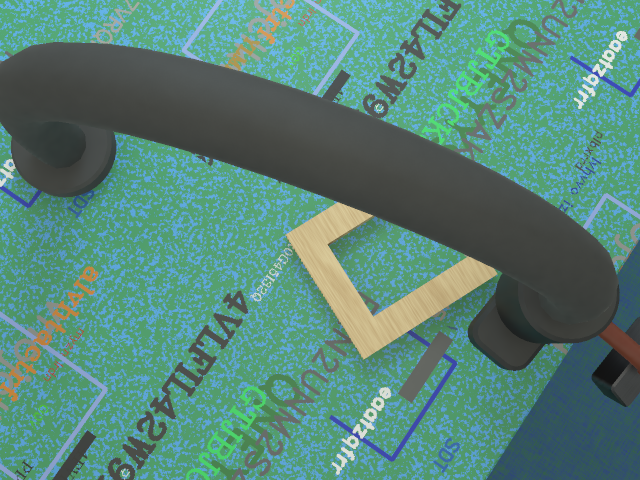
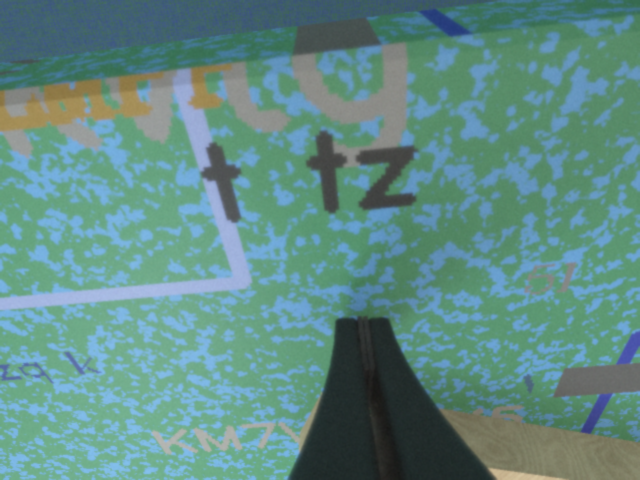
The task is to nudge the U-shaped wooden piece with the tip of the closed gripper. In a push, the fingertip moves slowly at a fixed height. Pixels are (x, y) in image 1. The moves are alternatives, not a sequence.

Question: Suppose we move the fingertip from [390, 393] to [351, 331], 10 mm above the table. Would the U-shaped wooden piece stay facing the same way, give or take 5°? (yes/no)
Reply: no

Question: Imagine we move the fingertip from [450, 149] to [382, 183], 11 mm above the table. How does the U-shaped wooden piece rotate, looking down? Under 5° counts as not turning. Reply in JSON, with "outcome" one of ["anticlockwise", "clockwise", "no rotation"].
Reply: {"outcome": "anticlockwise"}

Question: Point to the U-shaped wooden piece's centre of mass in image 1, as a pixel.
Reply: [379, 262]
